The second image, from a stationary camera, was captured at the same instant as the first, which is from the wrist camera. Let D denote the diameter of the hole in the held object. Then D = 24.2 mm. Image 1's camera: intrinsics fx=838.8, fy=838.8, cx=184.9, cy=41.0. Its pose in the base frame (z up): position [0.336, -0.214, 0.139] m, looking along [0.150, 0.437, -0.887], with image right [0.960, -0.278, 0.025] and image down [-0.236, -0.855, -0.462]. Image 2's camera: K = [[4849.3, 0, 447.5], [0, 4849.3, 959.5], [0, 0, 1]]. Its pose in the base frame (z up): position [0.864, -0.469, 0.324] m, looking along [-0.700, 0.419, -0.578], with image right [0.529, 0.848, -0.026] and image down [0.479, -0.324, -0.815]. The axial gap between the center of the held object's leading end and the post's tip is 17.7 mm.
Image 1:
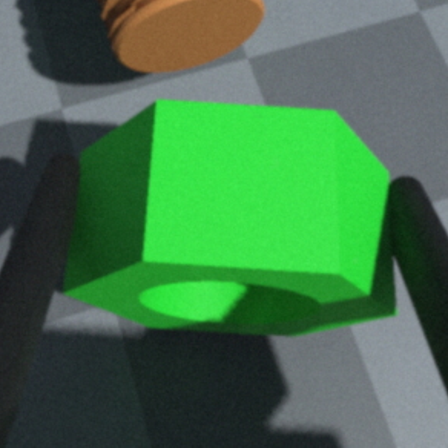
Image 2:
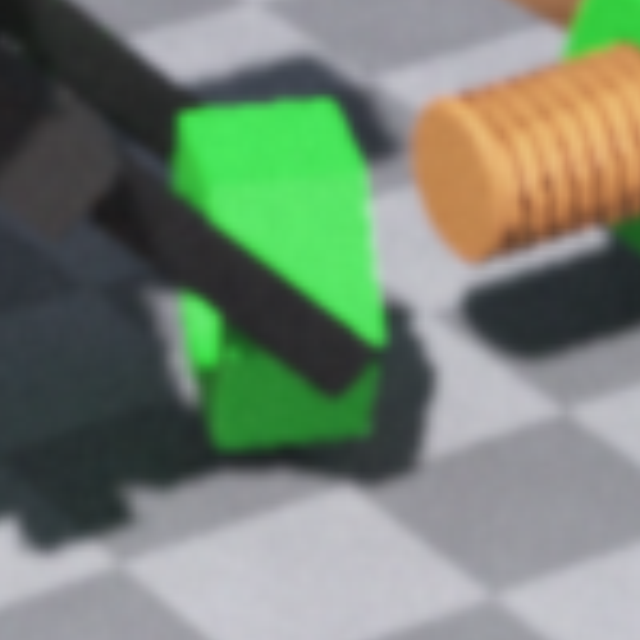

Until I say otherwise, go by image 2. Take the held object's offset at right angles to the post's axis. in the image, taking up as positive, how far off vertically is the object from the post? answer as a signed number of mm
-6.7 mm
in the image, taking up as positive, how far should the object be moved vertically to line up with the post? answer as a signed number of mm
+6.7 mm
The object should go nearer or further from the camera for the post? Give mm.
Nearer, 2.1 mm.
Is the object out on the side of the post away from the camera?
Yes
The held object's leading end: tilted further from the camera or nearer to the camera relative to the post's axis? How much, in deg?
Nearer, 16 deg
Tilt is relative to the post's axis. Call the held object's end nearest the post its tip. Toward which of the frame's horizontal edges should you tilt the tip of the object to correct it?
Toward the top edge
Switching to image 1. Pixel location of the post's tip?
[191, 36]
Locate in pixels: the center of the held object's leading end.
[234, 160]
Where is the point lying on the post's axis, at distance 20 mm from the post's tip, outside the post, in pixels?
[232, 161]
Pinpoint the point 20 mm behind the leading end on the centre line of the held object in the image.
[229, 301]
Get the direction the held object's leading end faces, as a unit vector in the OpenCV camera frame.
[0.06, -0.87, 0.49]
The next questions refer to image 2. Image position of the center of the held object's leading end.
[349, 268]
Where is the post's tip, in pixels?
[453, 184]
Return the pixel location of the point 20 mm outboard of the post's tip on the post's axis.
[326, 222]
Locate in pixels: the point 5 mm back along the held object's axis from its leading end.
[312, 272]
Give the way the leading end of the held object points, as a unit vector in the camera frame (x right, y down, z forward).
[0.98, -0.12, 0.18]
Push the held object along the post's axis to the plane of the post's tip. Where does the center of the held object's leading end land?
[461, 234]
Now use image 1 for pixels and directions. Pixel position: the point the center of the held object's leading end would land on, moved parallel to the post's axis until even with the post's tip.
[199, 54]
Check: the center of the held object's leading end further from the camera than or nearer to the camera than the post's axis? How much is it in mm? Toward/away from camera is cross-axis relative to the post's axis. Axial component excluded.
Further, 7.0 mm
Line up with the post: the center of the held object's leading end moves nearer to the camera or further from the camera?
Nearer
